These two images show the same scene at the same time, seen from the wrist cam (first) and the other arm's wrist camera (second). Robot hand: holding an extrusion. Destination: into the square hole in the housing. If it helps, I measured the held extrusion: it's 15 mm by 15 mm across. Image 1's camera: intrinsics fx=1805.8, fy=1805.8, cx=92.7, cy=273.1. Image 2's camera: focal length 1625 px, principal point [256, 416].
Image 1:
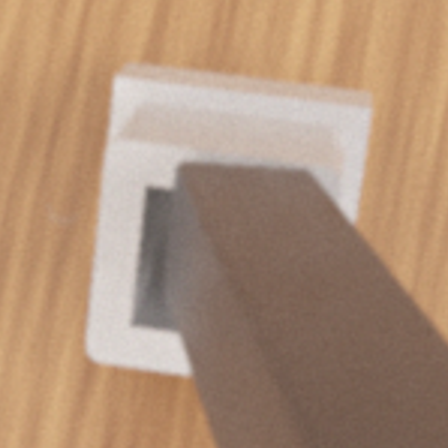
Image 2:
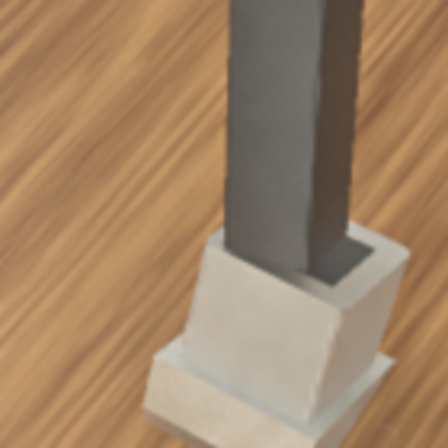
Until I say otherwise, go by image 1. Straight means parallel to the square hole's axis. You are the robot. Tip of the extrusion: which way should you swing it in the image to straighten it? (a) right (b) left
a
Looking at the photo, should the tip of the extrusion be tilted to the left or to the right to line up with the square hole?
To the right.
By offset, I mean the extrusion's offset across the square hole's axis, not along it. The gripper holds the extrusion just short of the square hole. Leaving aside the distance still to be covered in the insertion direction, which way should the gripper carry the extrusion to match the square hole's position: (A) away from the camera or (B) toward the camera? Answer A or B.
A
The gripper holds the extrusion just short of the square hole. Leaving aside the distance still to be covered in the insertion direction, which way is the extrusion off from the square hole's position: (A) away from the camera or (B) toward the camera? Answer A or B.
B
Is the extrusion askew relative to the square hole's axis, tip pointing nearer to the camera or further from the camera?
Further
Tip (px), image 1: [238, 233]
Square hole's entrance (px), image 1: [211, 266]
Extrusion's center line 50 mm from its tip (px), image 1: [319, 384]
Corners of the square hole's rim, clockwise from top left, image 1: [144, 184], [295, 204], [276, 347], [129, 327]
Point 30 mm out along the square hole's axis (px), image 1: [182, 354]
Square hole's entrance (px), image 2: [310, 246]
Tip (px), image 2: [285, 240]
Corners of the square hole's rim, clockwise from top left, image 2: [242, 243], [290, 207], [377, 249], [332, 288]
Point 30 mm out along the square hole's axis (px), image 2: [360, 75]
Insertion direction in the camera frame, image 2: [-0.22, 0.78, 0.59]
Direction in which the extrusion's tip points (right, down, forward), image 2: [-0.03, 0.83, 0.55]
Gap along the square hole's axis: 1.8 mm
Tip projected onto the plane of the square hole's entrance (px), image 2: [283, 249]
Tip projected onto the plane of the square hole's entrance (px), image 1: [240, 229]
